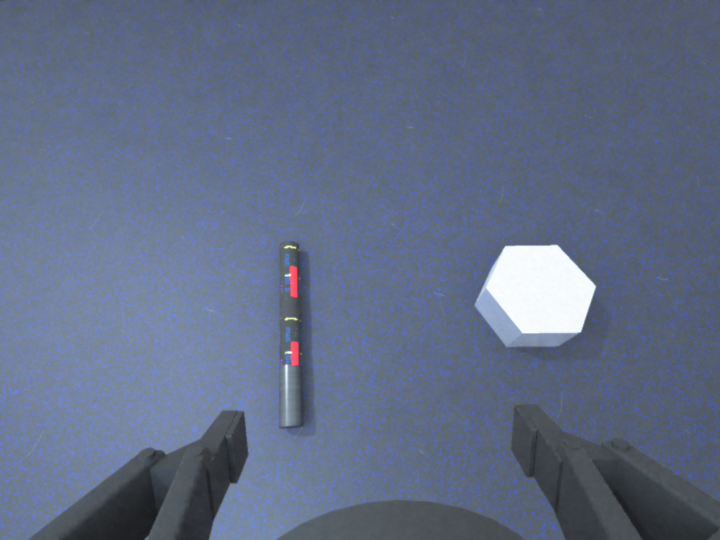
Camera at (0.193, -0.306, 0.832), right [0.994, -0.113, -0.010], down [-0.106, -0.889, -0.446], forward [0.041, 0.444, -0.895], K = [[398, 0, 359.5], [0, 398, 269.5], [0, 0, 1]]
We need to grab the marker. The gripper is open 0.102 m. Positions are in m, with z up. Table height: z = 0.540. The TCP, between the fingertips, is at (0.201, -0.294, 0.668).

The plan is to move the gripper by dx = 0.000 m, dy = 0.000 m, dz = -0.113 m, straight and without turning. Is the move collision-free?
Yes
